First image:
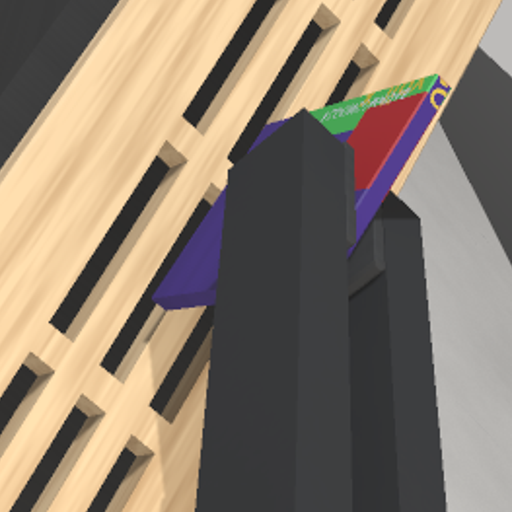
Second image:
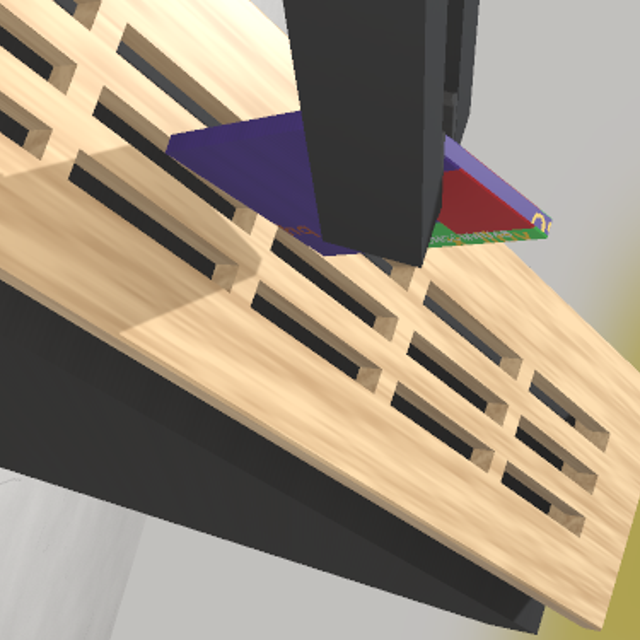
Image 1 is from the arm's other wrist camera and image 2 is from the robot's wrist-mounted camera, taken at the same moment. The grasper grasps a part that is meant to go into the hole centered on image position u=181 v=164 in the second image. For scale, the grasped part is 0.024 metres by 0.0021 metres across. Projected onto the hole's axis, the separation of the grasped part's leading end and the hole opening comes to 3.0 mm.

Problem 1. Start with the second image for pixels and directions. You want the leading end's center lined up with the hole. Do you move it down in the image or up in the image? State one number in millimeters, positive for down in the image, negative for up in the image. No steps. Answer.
-4

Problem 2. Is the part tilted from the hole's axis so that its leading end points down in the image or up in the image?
Down

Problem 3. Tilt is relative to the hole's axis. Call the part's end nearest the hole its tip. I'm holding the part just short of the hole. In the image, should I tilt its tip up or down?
Up

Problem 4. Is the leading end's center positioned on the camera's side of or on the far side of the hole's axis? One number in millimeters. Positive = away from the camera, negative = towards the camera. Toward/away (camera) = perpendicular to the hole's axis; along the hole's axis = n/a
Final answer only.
+7

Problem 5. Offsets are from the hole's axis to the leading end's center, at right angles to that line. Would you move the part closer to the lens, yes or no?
Yes

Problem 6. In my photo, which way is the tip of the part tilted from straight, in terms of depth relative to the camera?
Away from the camera

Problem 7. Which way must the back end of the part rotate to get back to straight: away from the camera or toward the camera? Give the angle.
Away from the camera, 6°
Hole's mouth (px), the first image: (168, 280)
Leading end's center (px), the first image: (216, 215)
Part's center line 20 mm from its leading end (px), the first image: (315, 193)
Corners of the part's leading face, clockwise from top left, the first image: (265, 124), (278, 137), (164, 311), (150, 298)
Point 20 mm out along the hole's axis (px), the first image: (280, 246)
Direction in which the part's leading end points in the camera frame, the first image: [-0.54, 0.09, 0.84]
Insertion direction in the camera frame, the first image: [-0.61, 0.18, 0.77]
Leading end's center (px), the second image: (250, 198)
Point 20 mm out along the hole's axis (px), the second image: (327, 161)
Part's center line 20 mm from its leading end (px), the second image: (383, 181)
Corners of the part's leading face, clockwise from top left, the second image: (169, 134), (328, 239), (322, 256), (163, 153)
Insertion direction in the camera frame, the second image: [-0.76, -0.12, 0.63]
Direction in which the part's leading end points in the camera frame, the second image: [-0.69, -0.06, 0.72]
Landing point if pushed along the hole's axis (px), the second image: (230, 198)
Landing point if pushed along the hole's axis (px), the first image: (200, 220)

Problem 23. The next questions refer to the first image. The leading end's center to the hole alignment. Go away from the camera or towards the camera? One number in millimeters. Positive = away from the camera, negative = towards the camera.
-6

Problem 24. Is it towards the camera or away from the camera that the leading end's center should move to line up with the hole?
Towards
